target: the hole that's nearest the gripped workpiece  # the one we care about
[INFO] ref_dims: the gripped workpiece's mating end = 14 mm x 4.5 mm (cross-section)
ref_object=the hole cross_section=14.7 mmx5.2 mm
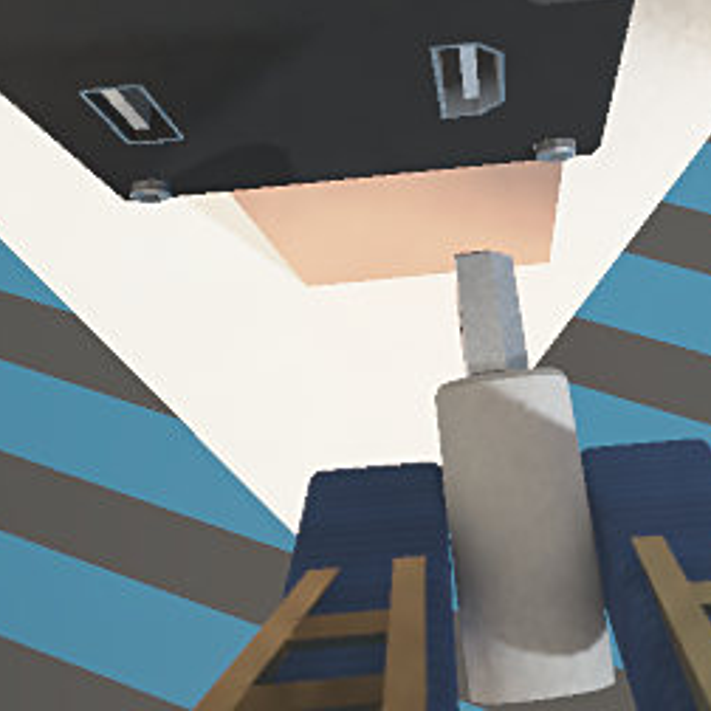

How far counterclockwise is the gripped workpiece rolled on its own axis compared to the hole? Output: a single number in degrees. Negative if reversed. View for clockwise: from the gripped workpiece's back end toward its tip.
-3
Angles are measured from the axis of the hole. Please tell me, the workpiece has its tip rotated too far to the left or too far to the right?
Too far to the left.
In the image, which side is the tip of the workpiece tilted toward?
Left
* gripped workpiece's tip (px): (482, 272)
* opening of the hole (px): (470, 81)
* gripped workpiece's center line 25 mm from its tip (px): (531, 626)
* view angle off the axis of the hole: 66°
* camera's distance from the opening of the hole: 8.9 cm
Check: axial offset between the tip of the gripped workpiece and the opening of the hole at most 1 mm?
no
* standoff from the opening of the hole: 17 mm
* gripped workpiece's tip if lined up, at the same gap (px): (491, 271)
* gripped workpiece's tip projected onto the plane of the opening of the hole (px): (462, 83)
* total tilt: 2°
